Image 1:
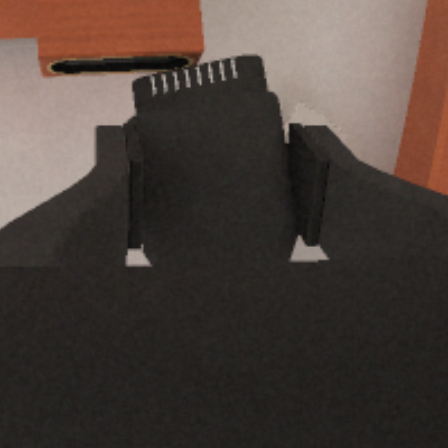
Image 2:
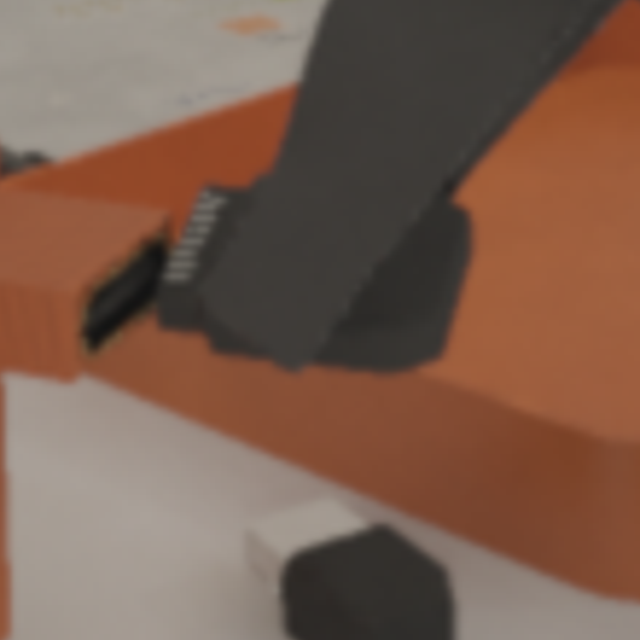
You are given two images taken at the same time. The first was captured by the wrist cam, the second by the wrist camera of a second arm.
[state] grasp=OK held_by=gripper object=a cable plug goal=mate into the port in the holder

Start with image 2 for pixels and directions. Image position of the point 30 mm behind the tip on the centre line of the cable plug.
[396, 276]

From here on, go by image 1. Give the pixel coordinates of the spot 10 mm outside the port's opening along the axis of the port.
[123, 117]

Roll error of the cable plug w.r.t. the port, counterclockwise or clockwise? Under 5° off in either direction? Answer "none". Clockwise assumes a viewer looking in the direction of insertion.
counterclockwise

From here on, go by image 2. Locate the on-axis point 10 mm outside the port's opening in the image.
[197, 305]

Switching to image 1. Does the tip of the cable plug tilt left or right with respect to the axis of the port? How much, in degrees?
left, 4°

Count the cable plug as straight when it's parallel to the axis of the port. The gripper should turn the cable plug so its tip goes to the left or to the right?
So the tip goes to the right.

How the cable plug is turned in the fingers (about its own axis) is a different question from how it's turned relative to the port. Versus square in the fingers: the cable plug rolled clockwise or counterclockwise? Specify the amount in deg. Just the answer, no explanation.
counterclockwise, 22°

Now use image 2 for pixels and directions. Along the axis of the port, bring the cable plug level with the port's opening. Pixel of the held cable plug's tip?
[172, 253]

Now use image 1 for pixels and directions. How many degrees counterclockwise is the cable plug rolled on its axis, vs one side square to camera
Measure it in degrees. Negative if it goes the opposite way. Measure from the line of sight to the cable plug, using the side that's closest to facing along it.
11

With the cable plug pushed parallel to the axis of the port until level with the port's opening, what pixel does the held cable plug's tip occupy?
[195, 61]

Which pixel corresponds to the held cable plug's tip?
[196, 70]

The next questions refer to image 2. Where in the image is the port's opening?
[127, 294]

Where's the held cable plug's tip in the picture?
[183, 255]

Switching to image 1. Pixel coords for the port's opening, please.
[120, 64]

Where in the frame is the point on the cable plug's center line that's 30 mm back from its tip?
[219, 231]
